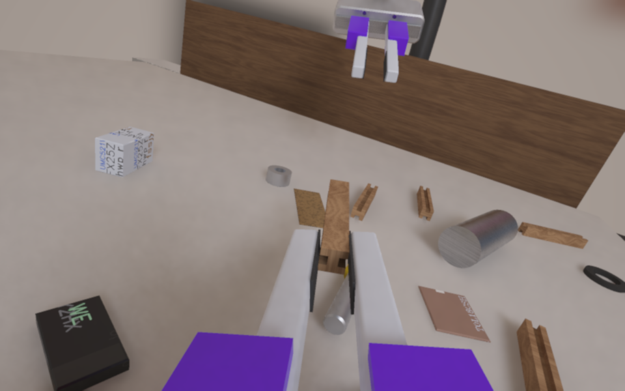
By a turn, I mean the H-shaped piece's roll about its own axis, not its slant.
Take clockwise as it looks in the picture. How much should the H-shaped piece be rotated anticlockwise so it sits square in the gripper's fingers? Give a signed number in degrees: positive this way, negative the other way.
8
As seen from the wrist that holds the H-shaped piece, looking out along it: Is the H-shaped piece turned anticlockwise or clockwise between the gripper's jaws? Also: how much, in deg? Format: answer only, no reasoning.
Clockwise, 8°
